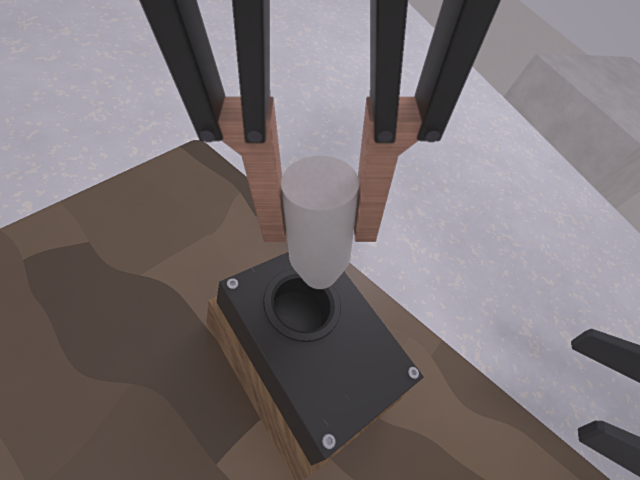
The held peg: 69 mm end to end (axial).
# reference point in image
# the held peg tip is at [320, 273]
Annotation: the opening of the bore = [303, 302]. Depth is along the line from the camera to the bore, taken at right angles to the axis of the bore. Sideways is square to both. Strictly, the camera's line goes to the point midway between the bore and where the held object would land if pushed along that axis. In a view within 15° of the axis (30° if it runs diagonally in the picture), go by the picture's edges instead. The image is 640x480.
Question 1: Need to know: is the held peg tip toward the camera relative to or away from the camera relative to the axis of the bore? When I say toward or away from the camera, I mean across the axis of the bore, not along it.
away

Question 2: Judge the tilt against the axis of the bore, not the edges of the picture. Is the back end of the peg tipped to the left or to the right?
left

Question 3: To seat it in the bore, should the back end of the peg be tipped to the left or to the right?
right
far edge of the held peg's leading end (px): [326, 260]
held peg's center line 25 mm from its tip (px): [320, 246]
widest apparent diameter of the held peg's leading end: 35 px
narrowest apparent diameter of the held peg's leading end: 29 px
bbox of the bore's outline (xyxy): [274, 276, 331, 329]
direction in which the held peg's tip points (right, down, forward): [0.00, 0.61, 0.79]
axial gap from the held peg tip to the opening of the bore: 25.7 mm
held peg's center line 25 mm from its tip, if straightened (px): [333, 248]
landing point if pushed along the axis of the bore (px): [308, 295]
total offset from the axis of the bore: 5.5 mm
